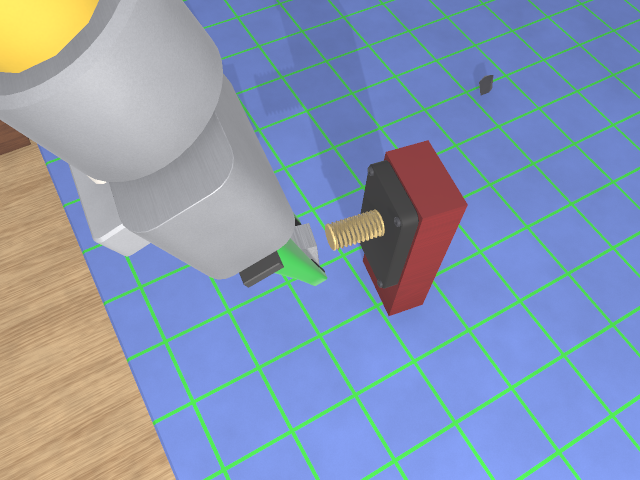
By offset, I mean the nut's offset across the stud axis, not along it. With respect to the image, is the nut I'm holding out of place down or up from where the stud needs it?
down
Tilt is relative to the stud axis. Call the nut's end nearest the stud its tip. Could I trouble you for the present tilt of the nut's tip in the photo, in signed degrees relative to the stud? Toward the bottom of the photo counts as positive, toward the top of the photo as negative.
+4°
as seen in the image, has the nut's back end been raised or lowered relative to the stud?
it's been raised.
